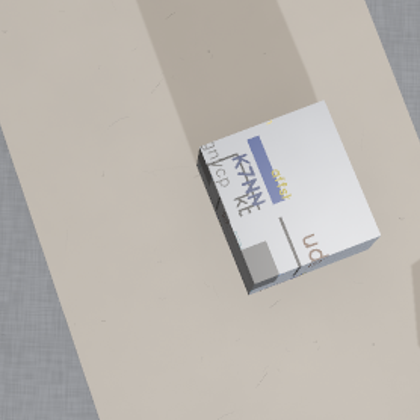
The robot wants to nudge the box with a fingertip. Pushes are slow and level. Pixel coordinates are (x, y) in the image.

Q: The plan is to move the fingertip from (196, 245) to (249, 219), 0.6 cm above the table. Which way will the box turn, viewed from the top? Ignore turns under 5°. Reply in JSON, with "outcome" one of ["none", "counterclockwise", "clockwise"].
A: {"outcome": "none"}
